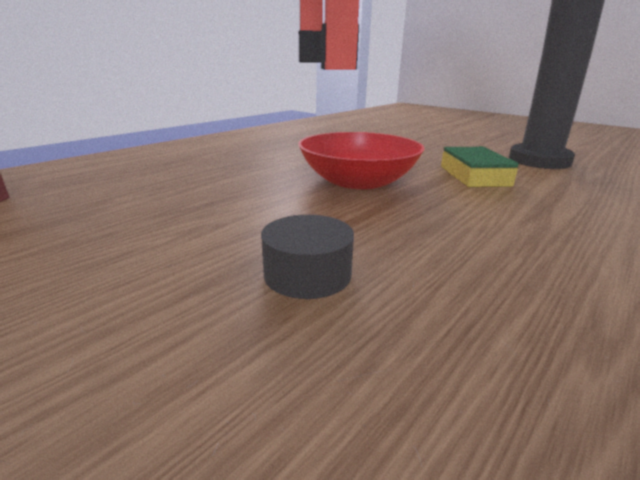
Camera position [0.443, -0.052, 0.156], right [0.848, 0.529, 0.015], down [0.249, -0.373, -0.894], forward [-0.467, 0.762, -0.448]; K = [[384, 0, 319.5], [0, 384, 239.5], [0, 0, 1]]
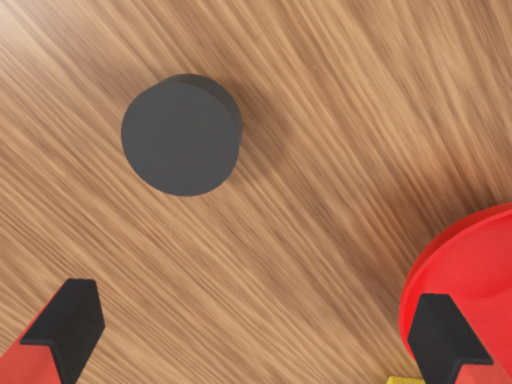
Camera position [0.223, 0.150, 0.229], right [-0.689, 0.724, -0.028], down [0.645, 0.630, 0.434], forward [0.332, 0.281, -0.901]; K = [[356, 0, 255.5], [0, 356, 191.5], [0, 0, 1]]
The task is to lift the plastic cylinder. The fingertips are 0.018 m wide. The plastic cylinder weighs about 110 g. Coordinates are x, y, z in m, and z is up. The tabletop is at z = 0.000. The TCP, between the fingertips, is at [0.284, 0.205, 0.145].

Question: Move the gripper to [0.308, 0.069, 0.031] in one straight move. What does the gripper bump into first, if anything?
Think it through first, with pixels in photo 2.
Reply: Path of the gripper's tip: [256, 310] to [40, 32]
Height above the table: 0.145 m to 0.031 m
Nothing is in the way.
Answer: Nothing

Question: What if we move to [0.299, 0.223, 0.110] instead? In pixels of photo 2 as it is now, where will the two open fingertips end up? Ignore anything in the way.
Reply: [149, 287] and [377, 297]
